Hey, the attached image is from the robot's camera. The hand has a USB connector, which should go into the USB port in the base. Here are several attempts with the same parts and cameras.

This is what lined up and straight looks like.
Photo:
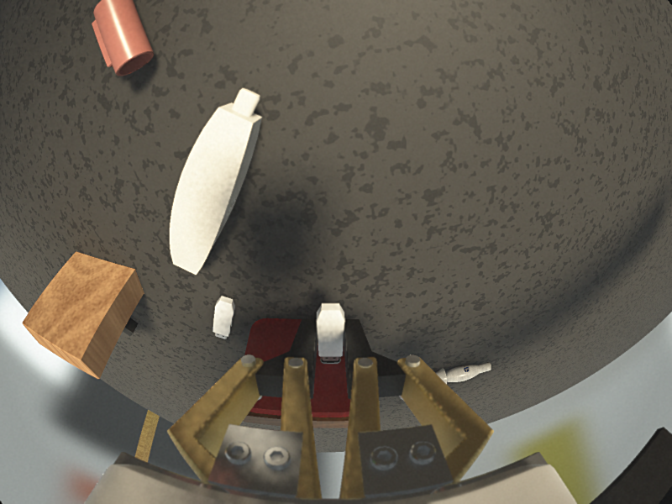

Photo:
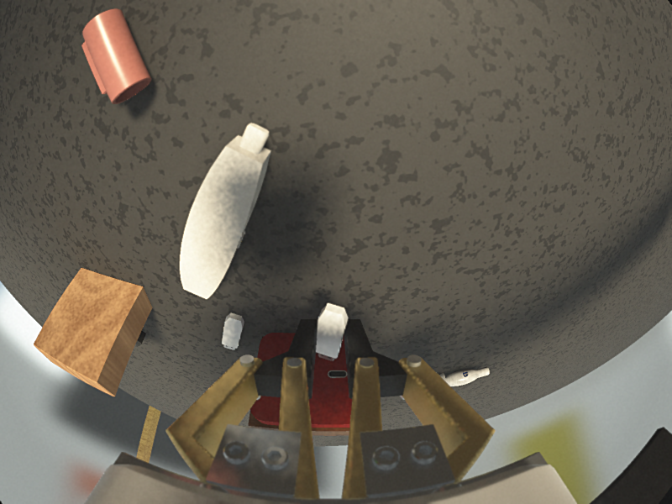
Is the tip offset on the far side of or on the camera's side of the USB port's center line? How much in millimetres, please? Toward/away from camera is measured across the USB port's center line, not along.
Far side, 4 mm

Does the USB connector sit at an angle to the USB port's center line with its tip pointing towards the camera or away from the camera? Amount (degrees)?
Away, 0.3 degrees

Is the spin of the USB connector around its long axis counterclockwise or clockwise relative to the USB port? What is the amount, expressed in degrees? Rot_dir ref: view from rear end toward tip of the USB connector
Clockwise, 17.5 degrees

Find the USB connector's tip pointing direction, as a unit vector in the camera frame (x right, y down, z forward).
[-0.09, 0.77, 0.64]

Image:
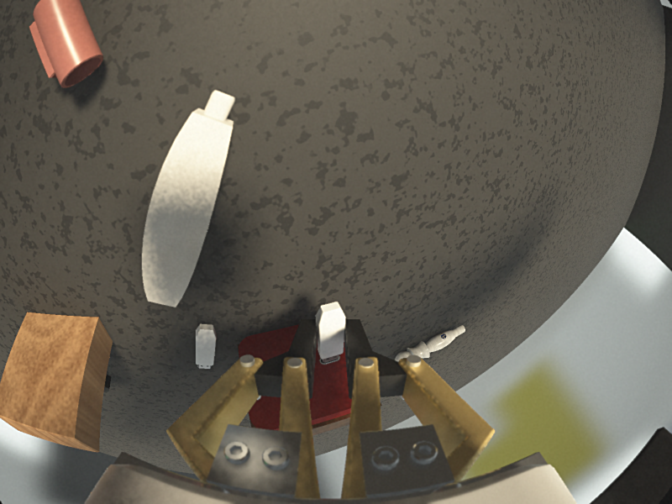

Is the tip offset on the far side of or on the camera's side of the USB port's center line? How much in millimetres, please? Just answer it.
0 mm

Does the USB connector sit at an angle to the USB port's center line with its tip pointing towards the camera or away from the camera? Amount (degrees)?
0.0 degrees

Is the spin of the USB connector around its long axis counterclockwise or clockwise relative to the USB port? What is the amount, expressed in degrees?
0.0 degrees

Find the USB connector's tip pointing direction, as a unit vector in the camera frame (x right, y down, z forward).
[0.00, 0.80, 0.60]

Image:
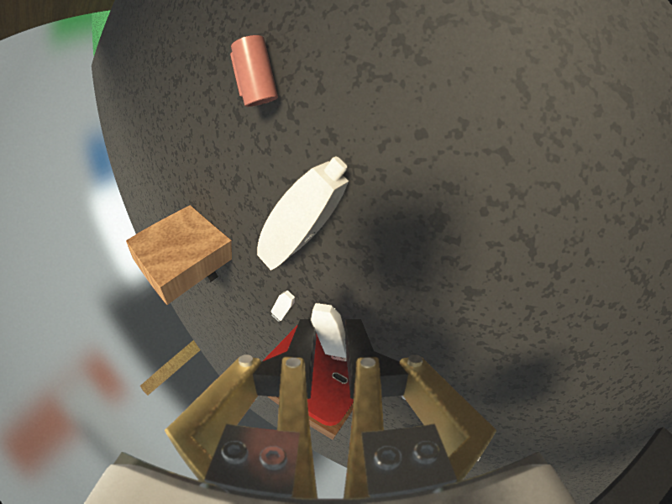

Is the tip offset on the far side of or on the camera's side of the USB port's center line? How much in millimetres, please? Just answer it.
Camera's side, 3 mm

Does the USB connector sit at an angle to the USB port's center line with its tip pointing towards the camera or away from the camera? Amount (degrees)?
Away, 4.2 degrees

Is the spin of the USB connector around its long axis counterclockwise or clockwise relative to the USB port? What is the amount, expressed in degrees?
Counterclockwise, 14.9 degrees

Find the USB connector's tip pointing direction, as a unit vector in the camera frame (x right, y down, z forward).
[0.18, 0.78, 0.60]

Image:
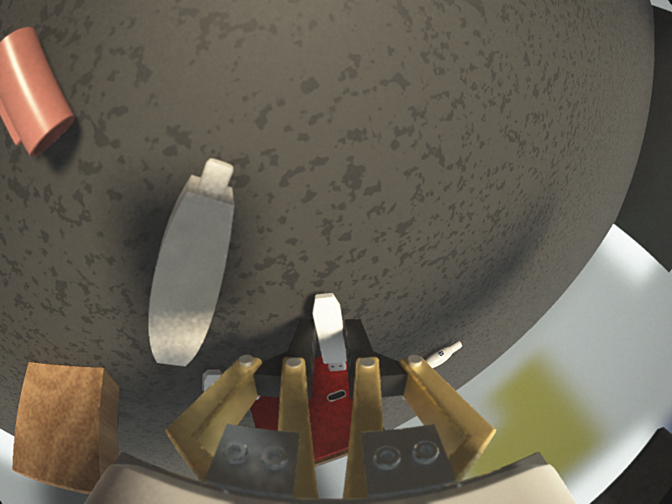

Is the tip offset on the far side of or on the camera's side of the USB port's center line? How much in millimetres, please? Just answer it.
Far side, 7 mm

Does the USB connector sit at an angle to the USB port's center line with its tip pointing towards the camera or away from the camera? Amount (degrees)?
Towards, 17.3 degrees

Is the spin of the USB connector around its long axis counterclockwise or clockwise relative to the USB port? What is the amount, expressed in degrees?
Clockwise, 21.8 degrees

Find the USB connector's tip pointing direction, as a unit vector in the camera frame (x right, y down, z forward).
[0.14, 0.93, 0.33]
